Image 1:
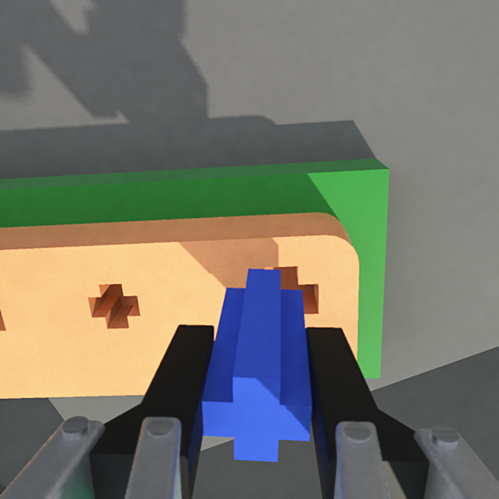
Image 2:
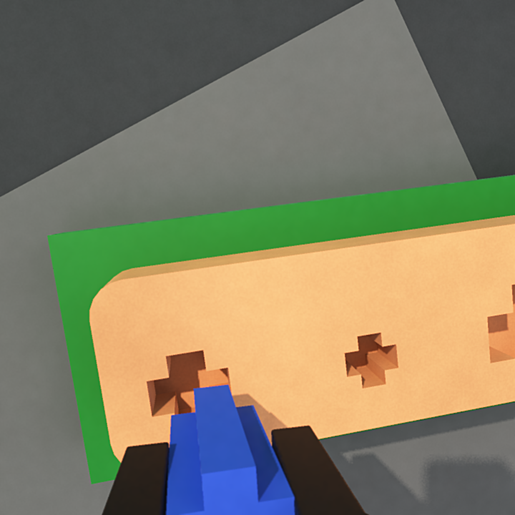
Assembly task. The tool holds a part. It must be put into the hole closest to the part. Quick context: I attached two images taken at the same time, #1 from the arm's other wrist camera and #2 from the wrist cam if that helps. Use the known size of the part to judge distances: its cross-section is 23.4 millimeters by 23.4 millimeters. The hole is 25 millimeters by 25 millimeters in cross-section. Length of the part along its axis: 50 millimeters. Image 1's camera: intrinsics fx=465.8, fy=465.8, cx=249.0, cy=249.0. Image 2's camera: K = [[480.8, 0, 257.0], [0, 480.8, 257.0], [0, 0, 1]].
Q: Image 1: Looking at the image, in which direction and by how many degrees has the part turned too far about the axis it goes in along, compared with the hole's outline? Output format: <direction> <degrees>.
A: clockwise 4
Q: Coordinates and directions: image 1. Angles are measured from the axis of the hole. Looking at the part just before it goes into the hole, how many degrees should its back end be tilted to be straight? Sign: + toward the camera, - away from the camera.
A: +3°
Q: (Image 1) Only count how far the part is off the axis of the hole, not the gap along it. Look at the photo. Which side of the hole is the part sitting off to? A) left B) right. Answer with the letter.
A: A
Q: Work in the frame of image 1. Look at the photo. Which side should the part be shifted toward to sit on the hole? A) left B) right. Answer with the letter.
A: B
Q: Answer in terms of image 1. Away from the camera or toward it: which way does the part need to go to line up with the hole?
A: away
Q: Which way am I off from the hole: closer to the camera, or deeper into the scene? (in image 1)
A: Closer to the camera.
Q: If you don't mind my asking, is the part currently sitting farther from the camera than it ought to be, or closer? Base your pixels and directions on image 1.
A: closer
